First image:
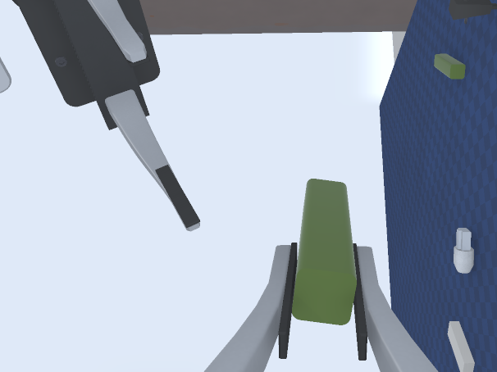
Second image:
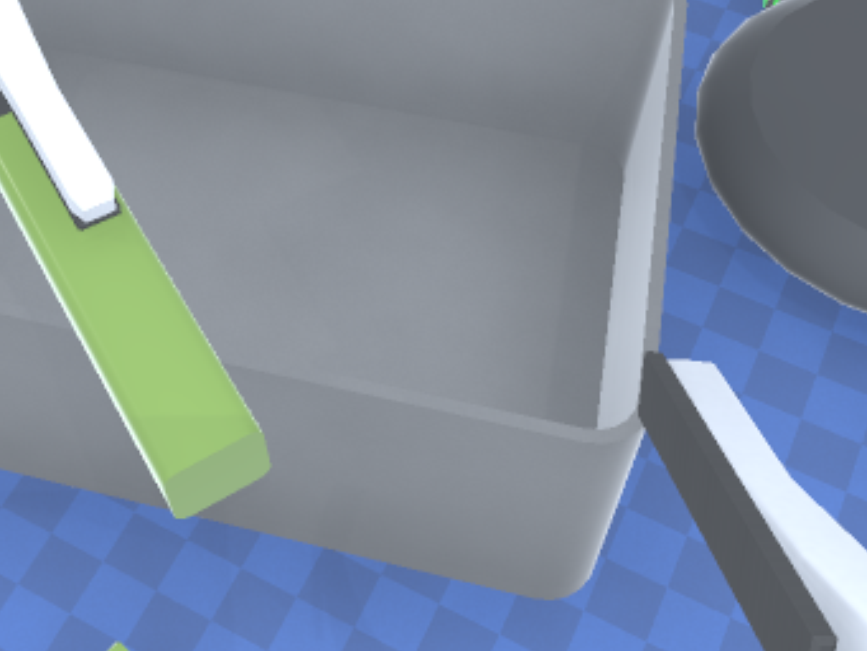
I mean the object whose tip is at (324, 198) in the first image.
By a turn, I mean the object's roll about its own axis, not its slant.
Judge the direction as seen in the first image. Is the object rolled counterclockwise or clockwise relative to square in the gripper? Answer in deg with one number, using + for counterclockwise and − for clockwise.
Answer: -7.3
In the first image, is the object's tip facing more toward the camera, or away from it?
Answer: Away
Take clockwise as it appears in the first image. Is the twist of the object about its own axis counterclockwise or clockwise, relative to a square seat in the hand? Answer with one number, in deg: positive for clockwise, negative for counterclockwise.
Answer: 7.3
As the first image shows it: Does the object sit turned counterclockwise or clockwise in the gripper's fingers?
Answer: Clockwise
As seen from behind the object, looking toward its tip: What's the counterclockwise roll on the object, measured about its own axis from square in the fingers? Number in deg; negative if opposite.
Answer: -7.3
